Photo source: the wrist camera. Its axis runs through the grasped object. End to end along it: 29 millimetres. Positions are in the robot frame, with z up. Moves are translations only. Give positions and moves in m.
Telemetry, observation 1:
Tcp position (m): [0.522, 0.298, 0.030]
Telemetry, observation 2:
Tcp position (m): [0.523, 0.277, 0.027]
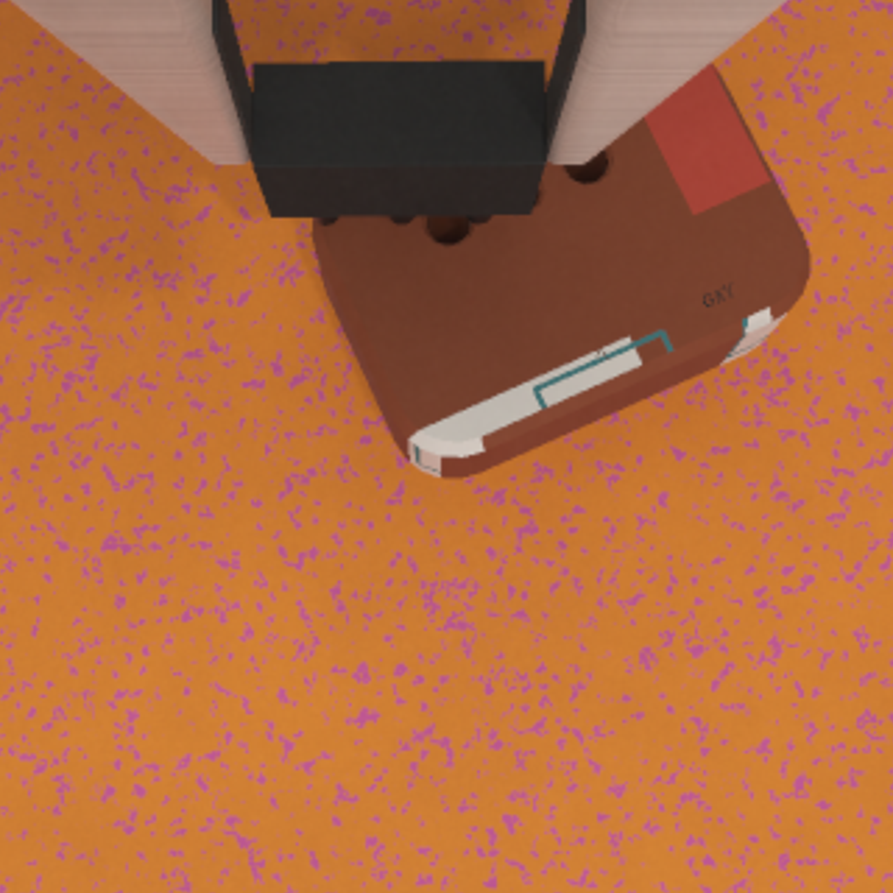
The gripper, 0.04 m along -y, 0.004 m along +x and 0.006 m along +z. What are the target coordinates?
[0.527, 0.237, 0.033]
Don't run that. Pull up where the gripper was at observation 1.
[0.522, 0.298, 0.030]
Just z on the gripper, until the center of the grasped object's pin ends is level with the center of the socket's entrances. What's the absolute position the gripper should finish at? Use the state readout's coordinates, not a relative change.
[0.523, 0.277, 0.025]
